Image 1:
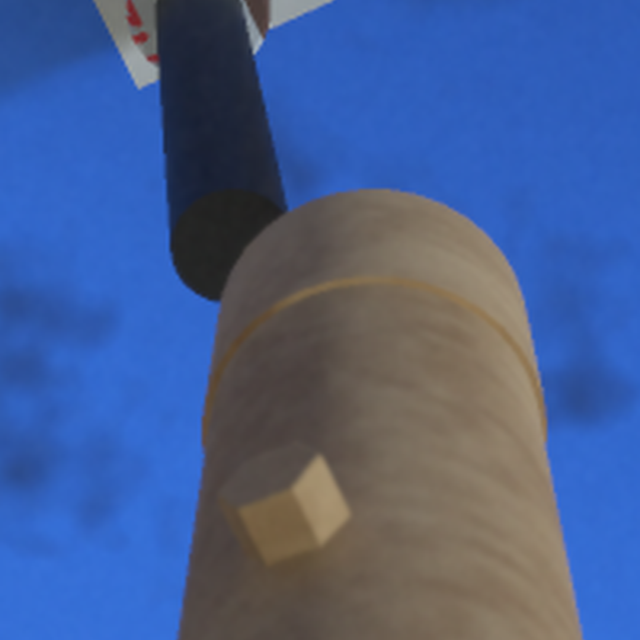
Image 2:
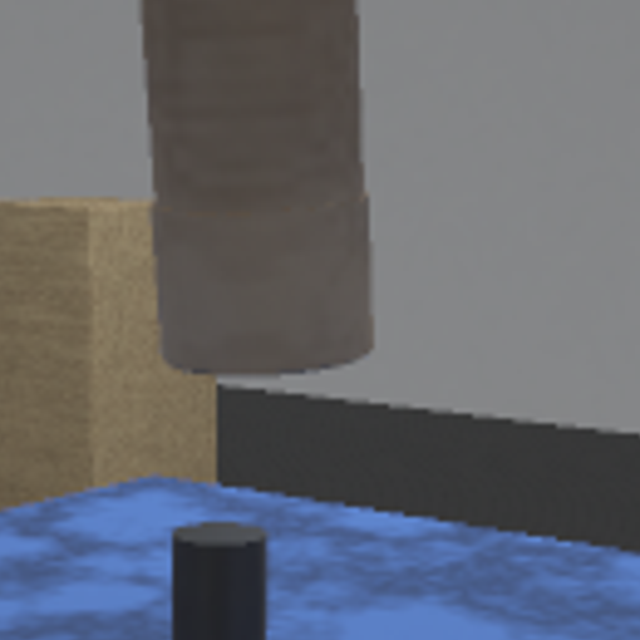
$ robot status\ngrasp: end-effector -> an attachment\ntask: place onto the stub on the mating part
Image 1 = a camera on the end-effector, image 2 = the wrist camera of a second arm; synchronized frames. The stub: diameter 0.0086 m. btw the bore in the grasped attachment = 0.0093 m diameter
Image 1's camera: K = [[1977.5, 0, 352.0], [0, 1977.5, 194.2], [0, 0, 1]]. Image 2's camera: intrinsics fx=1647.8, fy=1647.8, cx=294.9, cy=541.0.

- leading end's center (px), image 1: (372, 332)
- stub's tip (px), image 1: (232, 247)
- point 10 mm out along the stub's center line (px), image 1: (241, 305)
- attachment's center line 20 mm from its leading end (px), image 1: (375, 488)
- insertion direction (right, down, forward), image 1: [-0.11, -0.35, 0.93]
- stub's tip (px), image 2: (219, 532)
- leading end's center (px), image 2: (267, 353)
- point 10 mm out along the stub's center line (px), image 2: (220, 421)
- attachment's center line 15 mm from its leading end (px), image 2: (258, 185)
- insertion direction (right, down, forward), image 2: [-0.02, 0.97, 0.23]
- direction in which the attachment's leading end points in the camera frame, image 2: [0.05, 0.95, 0.32]
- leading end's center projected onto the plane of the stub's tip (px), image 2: (266, 516)
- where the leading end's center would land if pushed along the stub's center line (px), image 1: (345, 240)
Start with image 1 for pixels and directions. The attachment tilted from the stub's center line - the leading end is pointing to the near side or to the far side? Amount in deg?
1° to the far side
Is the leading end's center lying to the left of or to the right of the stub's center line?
right
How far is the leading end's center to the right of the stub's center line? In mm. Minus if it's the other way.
+8
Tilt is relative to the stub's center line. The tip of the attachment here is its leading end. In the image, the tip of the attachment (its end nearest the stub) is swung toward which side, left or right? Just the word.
right
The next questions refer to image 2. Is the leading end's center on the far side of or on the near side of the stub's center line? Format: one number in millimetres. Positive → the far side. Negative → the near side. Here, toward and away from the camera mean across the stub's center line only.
+7
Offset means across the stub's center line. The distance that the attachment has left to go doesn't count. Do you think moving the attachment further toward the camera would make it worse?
No
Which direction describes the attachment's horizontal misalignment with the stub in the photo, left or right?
Right
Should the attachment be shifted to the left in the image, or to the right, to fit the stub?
It should be shifted to the left.
